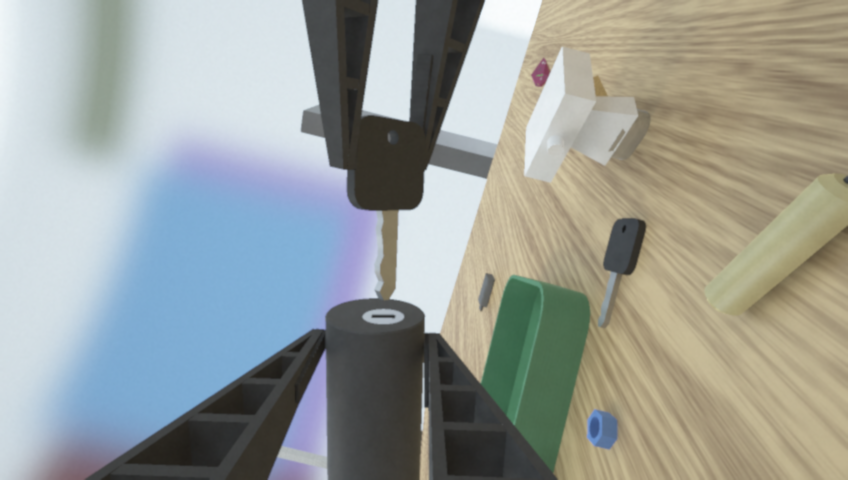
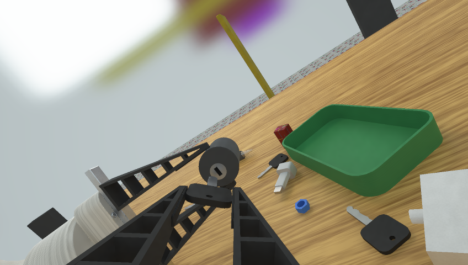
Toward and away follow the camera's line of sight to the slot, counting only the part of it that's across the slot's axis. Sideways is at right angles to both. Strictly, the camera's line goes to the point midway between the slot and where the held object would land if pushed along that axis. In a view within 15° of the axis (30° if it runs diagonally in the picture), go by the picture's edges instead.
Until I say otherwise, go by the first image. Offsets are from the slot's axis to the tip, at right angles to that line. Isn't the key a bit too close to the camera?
Yes

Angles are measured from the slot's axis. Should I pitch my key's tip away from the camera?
Yes.

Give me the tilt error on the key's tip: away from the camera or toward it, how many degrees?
Toward the camera, 4°
